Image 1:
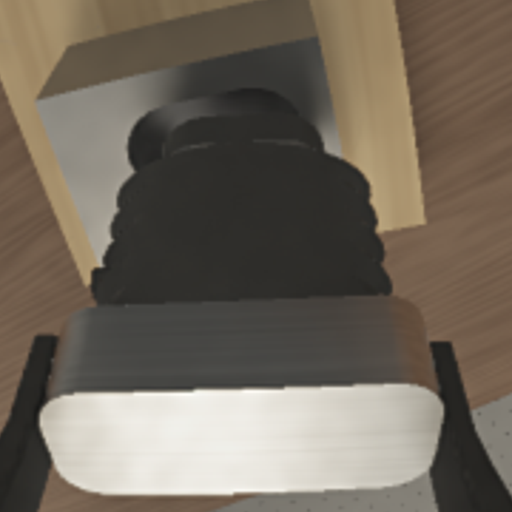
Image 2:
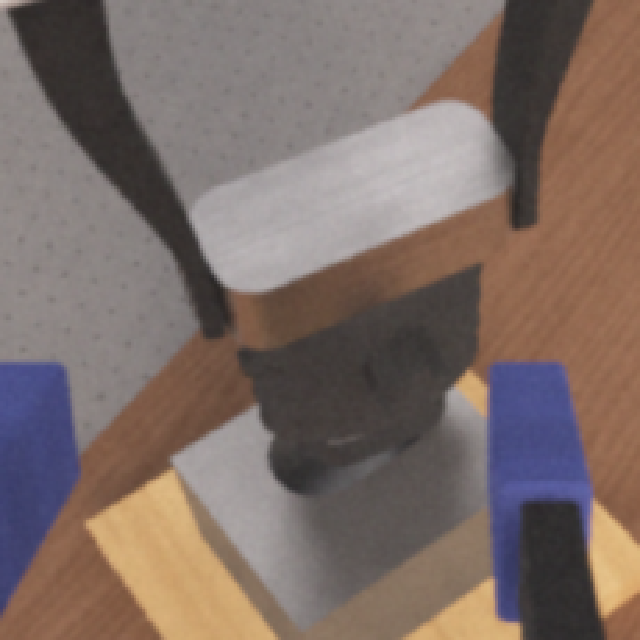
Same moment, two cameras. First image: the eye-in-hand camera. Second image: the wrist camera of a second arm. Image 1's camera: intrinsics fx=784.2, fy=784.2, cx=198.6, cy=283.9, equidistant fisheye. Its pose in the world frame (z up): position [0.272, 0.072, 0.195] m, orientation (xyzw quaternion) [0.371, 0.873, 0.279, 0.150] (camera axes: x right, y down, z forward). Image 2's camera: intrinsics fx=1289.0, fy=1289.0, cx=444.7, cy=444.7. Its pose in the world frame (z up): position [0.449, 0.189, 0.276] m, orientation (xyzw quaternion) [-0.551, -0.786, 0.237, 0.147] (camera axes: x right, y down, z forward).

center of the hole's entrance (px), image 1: (215, 143)
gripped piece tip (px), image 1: (243, 149)
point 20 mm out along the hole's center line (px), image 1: (210, 195)
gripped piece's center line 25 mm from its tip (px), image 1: (243, 227)
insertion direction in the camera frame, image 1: [0.06, -0.60, 0.80]
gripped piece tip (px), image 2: (374, 418)
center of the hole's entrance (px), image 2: (349, 433)
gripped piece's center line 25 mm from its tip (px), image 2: (368, 351)
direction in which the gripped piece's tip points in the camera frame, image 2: [-0.01, 0.48, 0.88]
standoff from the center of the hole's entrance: 2.0 mm
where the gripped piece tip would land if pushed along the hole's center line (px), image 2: (374, 424)
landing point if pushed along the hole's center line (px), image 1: (243, 144)
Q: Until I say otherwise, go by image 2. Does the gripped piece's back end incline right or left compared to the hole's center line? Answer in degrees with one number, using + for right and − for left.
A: 1
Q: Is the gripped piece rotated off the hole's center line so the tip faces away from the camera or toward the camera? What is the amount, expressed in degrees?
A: 4° away
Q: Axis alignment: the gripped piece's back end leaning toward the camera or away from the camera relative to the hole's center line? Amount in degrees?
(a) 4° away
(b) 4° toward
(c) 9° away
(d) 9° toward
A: b
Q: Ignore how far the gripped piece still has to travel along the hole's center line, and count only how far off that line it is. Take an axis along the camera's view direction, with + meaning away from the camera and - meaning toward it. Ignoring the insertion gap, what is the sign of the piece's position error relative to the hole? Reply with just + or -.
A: +
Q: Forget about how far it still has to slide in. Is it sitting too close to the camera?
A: No
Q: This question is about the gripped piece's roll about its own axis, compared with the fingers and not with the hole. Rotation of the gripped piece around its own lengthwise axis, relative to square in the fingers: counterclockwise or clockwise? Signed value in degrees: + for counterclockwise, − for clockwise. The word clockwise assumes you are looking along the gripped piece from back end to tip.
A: 4
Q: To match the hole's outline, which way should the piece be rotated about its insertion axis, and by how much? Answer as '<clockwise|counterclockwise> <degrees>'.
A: counterclockwise 10
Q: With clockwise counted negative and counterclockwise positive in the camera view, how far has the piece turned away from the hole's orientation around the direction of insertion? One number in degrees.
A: -10°
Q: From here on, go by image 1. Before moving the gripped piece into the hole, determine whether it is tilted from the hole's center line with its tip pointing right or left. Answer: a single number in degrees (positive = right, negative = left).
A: -1
